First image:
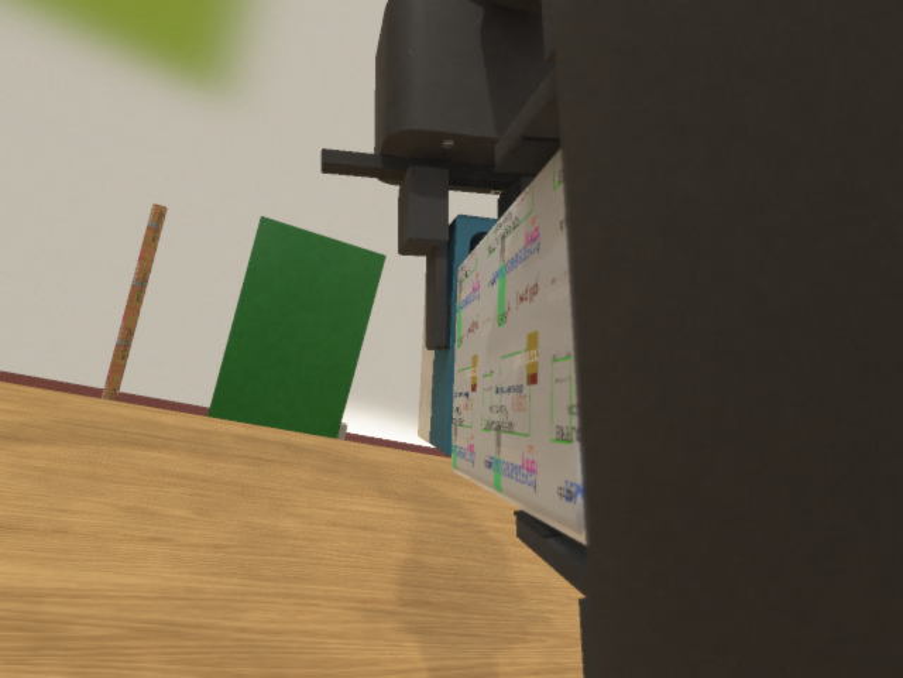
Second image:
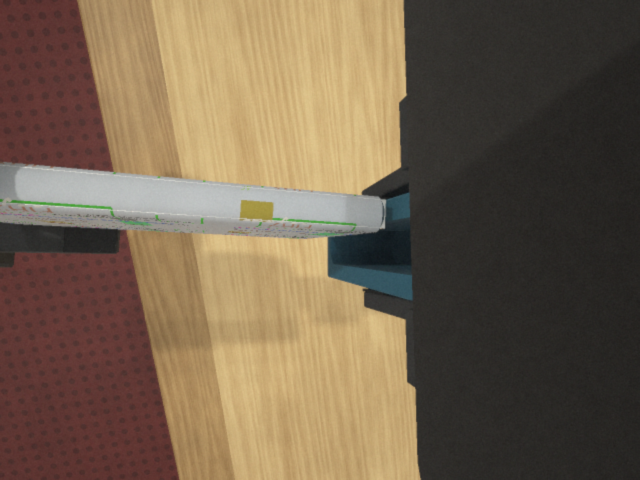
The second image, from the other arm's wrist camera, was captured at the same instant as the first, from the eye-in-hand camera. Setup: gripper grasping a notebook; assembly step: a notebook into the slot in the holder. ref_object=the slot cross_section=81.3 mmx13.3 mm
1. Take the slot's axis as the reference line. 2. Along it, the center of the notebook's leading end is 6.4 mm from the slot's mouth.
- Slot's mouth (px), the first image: [481, 334]
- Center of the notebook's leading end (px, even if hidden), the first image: [465, 365]
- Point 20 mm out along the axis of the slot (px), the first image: [499, 330]
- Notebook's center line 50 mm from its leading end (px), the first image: [507, 350]
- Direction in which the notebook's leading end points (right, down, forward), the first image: [-0.21, 0.13, 0.97]
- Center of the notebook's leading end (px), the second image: [333, 223]
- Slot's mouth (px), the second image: [364, 246]
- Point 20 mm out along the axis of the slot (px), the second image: [300, 247]
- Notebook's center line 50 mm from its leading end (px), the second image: [174, 213]
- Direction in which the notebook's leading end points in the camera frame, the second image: [0.96, 0.05, 0.29]
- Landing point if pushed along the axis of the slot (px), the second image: [352, 223]
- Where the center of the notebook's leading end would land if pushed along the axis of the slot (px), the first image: [460, 365]
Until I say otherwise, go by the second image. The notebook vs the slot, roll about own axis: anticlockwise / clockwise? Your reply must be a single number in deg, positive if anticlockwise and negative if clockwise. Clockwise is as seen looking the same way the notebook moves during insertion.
-0.2
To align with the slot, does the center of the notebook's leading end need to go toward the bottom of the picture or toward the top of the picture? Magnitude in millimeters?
Down, 7.4 mm
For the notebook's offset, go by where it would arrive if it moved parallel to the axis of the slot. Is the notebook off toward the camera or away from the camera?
away from the camera
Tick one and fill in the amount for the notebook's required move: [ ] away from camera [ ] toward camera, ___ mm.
Toward camera, 12.6 mm
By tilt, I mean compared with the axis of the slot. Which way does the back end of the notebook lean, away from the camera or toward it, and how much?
Toward the camera, 3.6 degrees.
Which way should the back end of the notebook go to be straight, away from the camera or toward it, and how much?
Away from the camera, 3.6 degrees.
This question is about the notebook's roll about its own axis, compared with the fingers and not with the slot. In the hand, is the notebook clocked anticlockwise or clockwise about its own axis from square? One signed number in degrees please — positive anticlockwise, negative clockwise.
-5.9
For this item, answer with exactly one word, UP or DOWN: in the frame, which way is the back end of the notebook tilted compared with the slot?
UP
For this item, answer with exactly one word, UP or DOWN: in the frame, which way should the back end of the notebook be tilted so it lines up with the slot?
DOWN
